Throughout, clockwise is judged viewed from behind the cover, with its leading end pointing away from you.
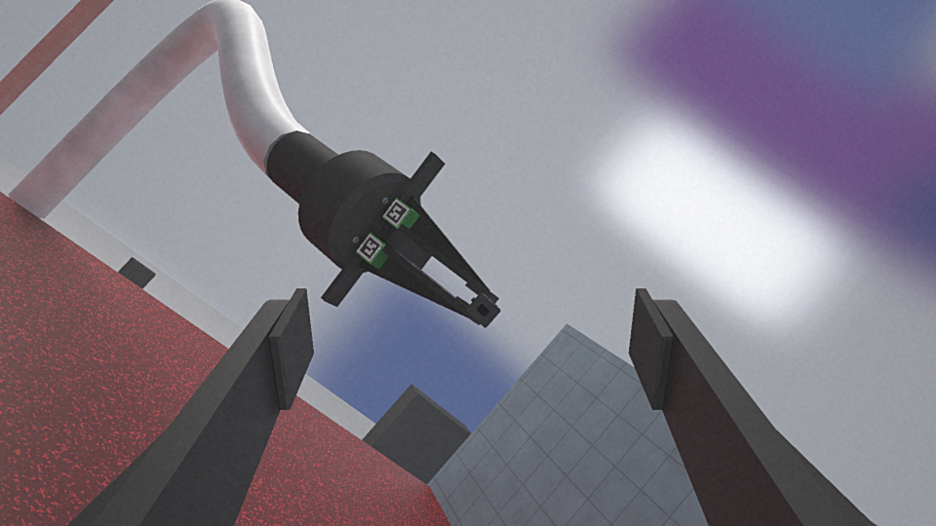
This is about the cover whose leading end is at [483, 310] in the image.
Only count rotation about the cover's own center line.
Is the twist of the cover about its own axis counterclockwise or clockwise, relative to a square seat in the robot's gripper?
Counterclockwise
